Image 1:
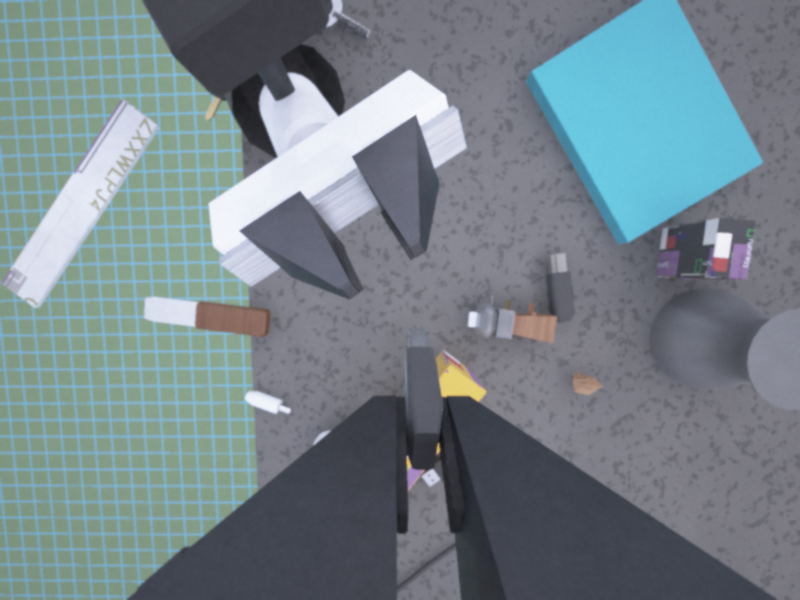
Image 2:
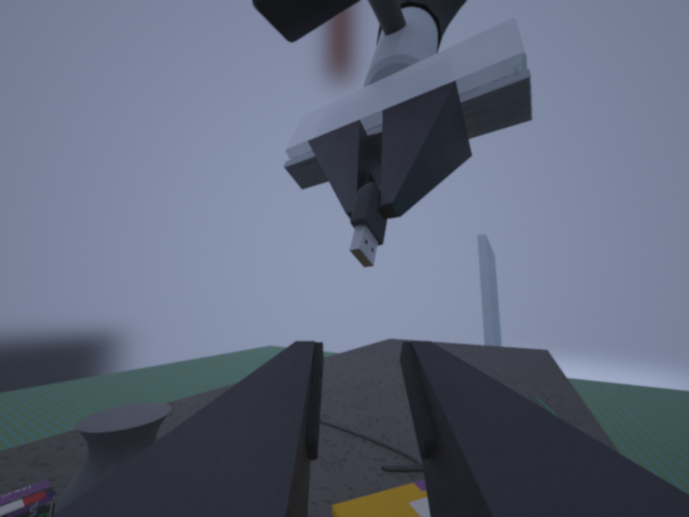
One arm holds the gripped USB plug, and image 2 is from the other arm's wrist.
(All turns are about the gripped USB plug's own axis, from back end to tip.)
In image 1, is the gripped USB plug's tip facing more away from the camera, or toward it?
Away
